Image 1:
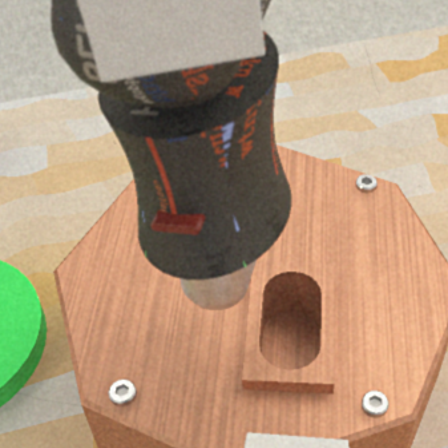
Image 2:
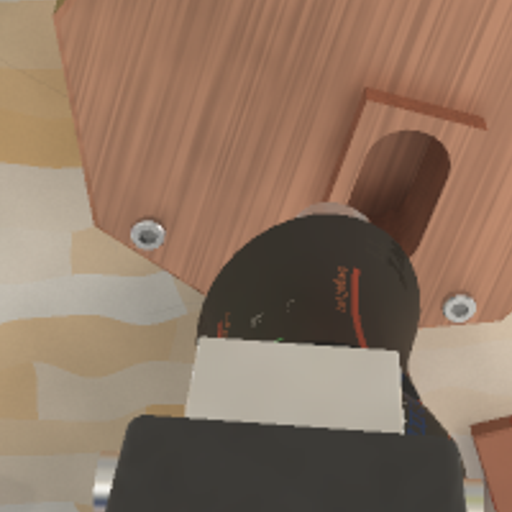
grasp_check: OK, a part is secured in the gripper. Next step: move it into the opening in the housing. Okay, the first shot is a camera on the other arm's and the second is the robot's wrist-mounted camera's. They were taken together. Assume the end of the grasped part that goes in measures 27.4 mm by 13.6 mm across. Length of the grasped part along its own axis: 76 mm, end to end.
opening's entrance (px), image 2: (392, 201)
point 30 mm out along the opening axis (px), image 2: (410, 318)
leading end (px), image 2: (310, 267)

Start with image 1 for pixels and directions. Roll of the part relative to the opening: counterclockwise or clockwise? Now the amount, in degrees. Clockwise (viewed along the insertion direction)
clockwise, 9°

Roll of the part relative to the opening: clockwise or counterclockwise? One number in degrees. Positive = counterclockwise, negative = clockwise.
-9

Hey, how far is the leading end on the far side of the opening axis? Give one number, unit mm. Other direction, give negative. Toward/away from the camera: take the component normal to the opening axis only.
-1.2

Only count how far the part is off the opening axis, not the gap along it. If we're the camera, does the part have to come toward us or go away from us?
away from us
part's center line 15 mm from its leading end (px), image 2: (307, 322)
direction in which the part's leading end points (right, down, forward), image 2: [0.05, -0.39, 0.92]
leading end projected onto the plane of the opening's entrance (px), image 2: (306, 192)

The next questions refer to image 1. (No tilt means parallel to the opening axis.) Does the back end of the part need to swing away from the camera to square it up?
No

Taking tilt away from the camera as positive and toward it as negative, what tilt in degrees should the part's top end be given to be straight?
-5°

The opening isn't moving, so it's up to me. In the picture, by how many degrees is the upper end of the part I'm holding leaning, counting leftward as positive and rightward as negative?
5°
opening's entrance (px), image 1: (291, 318)
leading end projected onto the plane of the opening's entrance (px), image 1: (230, 323)
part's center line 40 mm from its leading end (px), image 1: (196, 106)
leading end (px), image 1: (226, 268)
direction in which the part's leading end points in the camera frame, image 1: [0.07, 0.71, 0.70]

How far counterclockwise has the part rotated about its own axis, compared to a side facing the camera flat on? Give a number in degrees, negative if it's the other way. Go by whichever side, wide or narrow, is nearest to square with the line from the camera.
-23
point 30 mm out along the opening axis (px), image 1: (294, 230)

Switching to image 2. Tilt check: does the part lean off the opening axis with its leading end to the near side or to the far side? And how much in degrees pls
far side, 6°

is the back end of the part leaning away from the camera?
no

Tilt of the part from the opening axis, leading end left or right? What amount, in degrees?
right, 3°
